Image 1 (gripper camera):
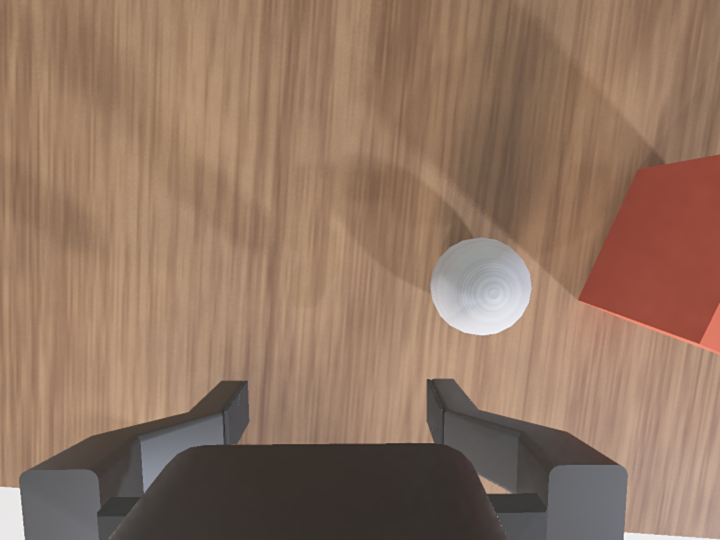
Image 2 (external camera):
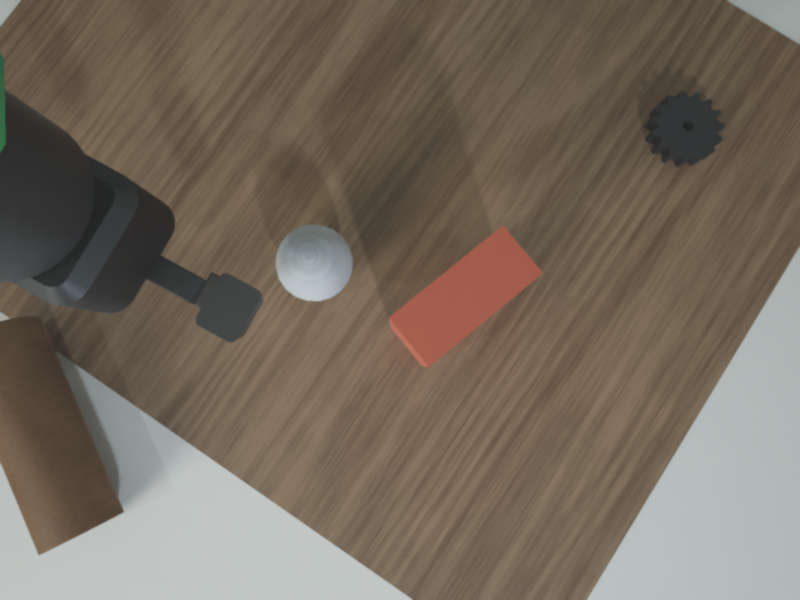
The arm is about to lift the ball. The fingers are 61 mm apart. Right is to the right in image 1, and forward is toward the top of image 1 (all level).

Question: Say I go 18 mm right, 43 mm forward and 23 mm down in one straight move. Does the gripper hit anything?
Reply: Yes
